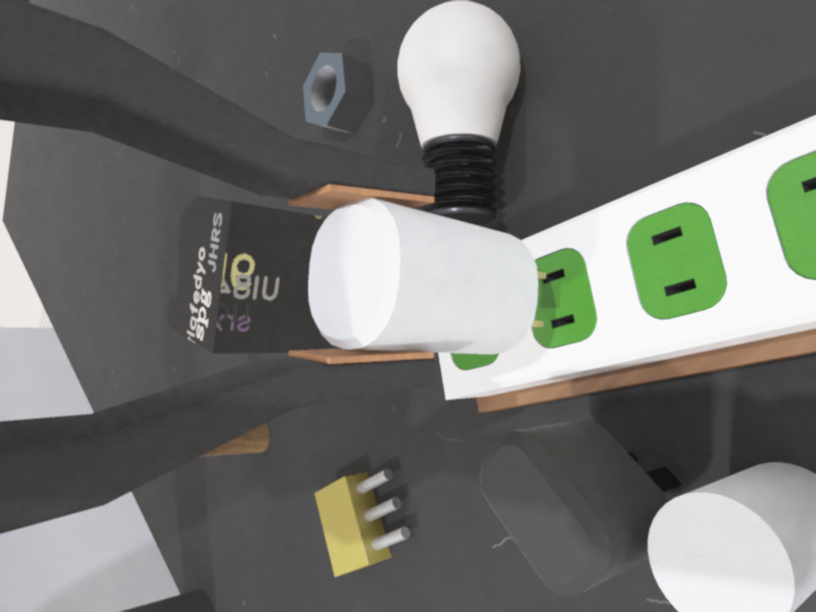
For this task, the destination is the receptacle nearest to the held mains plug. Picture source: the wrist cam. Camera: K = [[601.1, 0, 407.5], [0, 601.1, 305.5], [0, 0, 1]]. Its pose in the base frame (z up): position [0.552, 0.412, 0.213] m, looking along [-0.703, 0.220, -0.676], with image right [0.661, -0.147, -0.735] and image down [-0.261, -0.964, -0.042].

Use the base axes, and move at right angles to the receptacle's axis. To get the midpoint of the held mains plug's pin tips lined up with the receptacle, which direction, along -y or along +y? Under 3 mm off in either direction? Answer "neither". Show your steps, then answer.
Move down in the image ≈ -0.9 mm, along [-0.34, -0.94, 0.00]
Move farther from the camera ≈ -2.4 mm, along [-0.94, 0.34, 0.00]
y: -0.9 × -0.94 + -2.4 × 0.34 = 0.0 mm
=> neither

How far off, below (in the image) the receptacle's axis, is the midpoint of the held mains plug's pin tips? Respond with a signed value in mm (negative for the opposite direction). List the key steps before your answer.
Leading end at x=535, y=300, receptacle at x=557, y=298
Gap along the axis ≈ 6.8 mm
Pushed straight in, it lands at x=550, y=301
Its miss has a component of 3.3 px down in the image
Scale that way ≈ 3.67 px/mm
Offset = 3.3 / 3.67 = 0.9 mm
=> 0.9

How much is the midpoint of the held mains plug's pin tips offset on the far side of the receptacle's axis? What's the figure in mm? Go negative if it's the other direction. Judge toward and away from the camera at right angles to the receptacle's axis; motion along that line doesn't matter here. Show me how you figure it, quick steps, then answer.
Leading end at x=535, y=300, receptacle at x=557, y=298
Gap along the axis ≈ 6.8 mm
Pushed straight in, it lands at x=550, y=301
Its miss has a component of 7.5 px farther from the camera
Scale that way ≈ 3.13 px/mm
Offset = 7.5 / 3.13 = 2.4 mm
=> 2.4

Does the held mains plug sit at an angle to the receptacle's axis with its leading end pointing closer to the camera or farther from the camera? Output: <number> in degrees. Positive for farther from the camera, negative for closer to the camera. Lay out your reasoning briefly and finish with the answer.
If it were straight, the held mains plug would be seen about 36° from end-on
It's seen about 34° from end-on
Its tail end leans 36 - 34 = 2° closer to the camera, so its leading end points farther from the camera
=> 2

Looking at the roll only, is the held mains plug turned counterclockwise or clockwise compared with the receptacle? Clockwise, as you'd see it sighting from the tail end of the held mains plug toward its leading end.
clockwise

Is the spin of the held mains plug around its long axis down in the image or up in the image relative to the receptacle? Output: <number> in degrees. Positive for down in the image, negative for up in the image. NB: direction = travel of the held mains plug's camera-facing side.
15

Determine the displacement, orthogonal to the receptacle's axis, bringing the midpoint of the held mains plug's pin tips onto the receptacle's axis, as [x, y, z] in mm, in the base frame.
[2.5, 0.0, 0.0]

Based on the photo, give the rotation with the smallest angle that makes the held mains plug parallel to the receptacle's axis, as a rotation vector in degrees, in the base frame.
[2, -2, 0]

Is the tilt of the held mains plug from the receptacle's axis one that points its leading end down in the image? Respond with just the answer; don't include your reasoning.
yes

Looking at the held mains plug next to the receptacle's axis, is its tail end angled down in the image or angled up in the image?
up

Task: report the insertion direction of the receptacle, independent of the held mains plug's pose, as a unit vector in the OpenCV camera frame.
[0.74, 0.04, 0.68]

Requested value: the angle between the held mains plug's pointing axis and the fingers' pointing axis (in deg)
12

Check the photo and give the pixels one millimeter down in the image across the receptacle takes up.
3.7

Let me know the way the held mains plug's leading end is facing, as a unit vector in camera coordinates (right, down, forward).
[0.72, 0.08, 0.69]

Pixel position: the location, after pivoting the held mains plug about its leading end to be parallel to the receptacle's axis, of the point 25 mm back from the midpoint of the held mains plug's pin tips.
x=473, y=294
